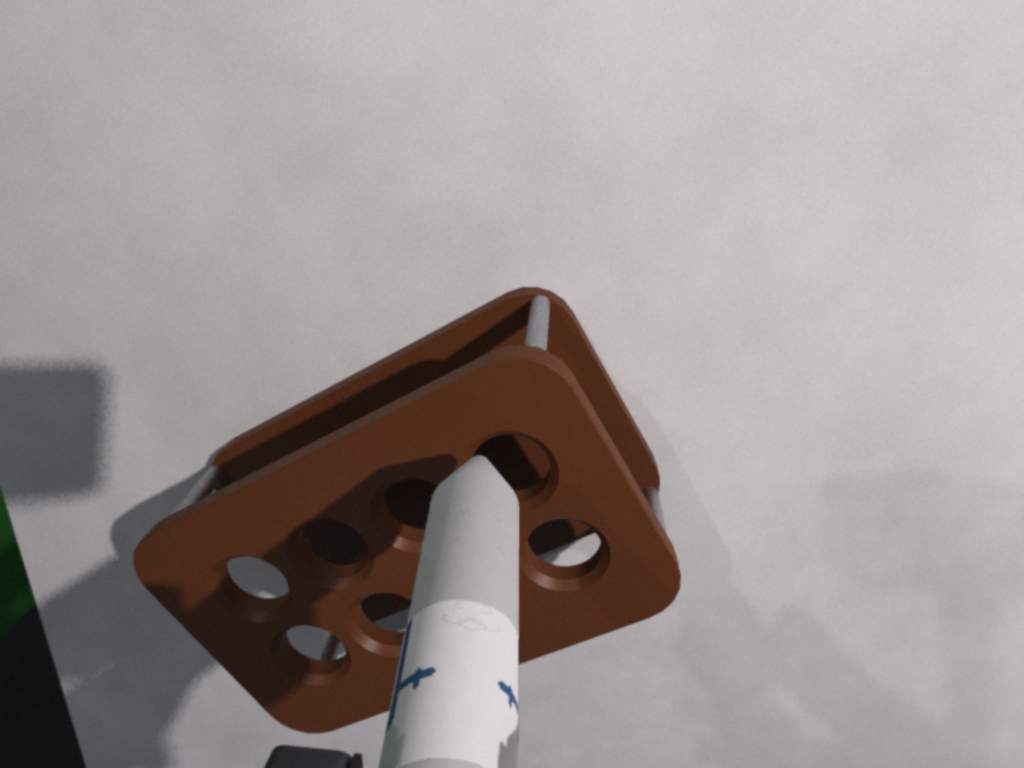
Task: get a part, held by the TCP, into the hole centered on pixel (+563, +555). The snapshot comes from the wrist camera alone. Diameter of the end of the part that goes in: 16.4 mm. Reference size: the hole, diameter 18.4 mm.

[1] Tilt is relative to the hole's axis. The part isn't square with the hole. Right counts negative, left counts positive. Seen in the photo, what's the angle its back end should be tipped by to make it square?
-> 4°
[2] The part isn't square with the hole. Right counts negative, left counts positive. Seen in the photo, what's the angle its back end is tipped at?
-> -4°
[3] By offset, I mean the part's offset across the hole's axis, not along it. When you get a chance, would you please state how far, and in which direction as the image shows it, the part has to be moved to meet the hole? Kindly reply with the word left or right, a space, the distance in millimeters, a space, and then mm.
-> right 20.5 mm
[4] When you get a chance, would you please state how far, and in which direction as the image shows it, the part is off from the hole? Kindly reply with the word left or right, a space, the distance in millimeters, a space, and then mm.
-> left 20.5 mm
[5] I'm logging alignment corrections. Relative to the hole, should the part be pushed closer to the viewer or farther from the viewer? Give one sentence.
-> It should be pushed farther from the viewer.
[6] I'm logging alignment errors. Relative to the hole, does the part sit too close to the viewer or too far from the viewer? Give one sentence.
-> It sits too close to the viewer.
